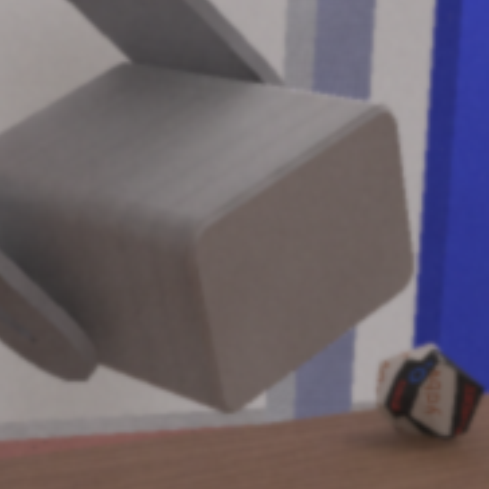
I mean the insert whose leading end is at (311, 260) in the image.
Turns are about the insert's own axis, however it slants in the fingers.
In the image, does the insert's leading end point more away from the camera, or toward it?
toward
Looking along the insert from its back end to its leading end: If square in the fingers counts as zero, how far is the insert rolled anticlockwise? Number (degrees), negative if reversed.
21
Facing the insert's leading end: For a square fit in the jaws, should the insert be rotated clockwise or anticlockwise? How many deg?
21° anticlockwise
